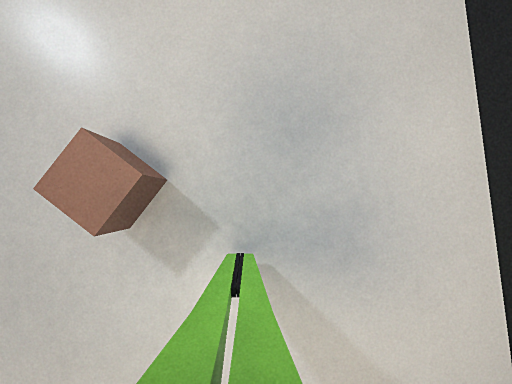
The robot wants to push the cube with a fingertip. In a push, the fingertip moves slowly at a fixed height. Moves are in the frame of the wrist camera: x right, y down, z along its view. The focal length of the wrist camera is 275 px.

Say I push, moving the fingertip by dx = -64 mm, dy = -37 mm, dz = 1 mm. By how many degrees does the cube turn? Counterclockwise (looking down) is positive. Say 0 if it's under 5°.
0
